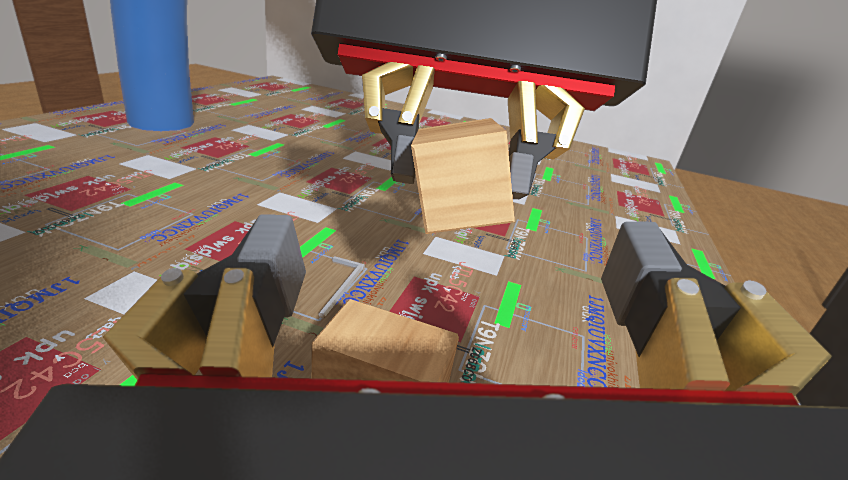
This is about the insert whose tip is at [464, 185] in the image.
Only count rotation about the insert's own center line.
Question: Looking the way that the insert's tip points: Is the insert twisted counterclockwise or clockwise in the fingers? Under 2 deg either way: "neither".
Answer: Clockwise
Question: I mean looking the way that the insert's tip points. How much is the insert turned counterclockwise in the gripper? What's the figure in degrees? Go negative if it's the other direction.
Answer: -17
